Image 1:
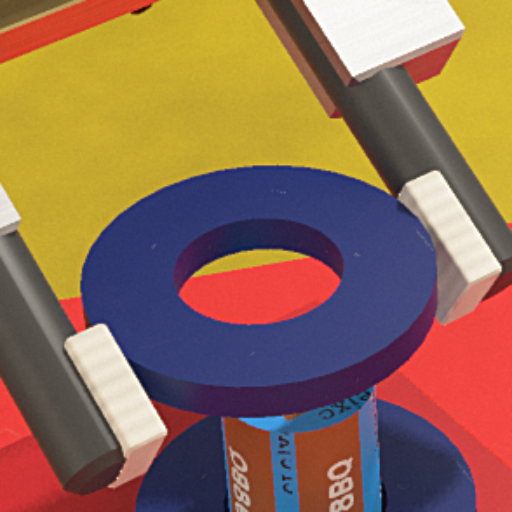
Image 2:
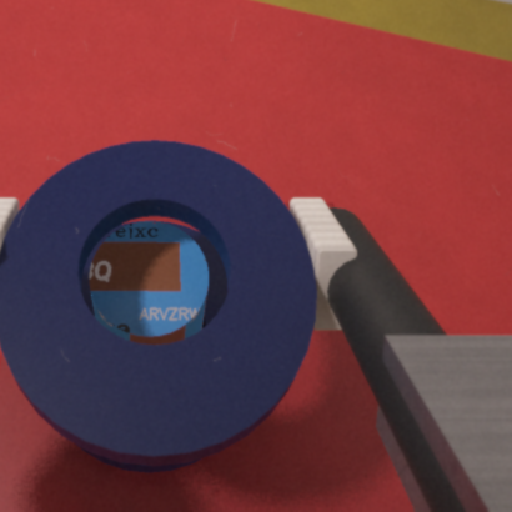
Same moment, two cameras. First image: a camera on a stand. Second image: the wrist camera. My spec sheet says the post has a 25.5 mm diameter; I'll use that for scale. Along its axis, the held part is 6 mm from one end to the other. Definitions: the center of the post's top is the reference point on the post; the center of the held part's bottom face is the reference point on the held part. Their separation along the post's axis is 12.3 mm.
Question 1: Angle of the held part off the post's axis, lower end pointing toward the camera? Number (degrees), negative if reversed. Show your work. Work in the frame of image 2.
Lower end at (154, 281)
10 mm back along its center line: (154, 254)
If it were straight, that would be at (154, 255)
The difference has a component of 0.1 px away from the camera
At about 5.33 px/mm, that's 0.1 / 5.33 = 0.0 mm
Its rear end leans asin(0.0 / 10) = 0° that way
=> 0
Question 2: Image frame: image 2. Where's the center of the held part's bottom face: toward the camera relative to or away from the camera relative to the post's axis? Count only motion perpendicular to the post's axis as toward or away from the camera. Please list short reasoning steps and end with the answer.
Image 2: lower end at (154, 281), post at (149, 274)
Image 1: lower end at (261, 301), post at (296, 380)
Let g be the gap along the axis, d the offset away from image 2's camera, and s the offset to the right in image 2
s ≈ 1.1 mm
In image 2 it looks -1.2 mm out along the axis: 0.44 g + 0.9 d - 0.01 s = -1.2
In image 1 it looks 13.1 mm out along the axis: 0.77 g - 0.54 d - 0.34 s = 13.1
Solving: g = 12.3 mm, d = -7.4 mm
=> Toward
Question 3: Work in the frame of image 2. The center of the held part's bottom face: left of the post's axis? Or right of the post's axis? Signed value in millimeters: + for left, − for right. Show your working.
Lower end at (154, 281), post at (149, 274)
Gap along the axis ≈ 12.3 mm
Pushed straight on, it lands at (154, 308)
Its miss has a component of 5.3 px right
Scale that way ≈ 4.79 px/mm
Offset = 5.3 / 4.79 = 1.1 mm
=> -1.1
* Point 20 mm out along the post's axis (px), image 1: (289, 283)
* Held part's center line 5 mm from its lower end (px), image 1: (259, 277)
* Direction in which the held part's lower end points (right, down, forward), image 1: [0.05, 0.85, 0.53]
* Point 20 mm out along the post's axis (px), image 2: (148, 224)
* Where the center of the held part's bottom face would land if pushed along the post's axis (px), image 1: (265, 360)
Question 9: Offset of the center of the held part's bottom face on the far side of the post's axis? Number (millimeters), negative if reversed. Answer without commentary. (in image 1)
5.7
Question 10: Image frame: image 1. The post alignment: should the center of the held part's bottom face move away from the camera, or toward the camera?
Toward
